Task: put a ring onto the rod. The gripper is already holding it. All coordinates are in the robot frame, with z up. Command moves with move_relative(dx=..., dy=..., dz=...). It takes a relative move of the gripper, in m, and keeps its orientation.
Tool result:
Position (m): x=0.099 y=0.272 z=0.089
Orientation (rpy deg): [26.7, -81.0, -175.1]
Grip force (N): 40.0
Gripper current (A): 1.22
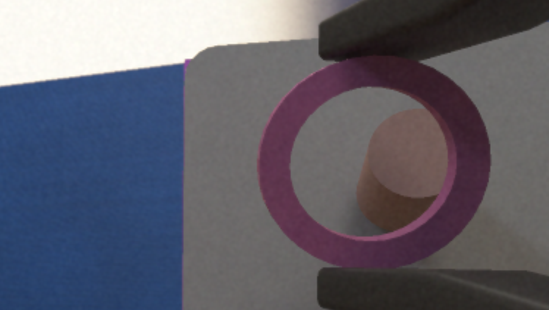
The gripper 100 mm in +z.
move_relative(dx=0.000, dy=0.000, dz=0.100)
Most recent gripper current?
1.22 A
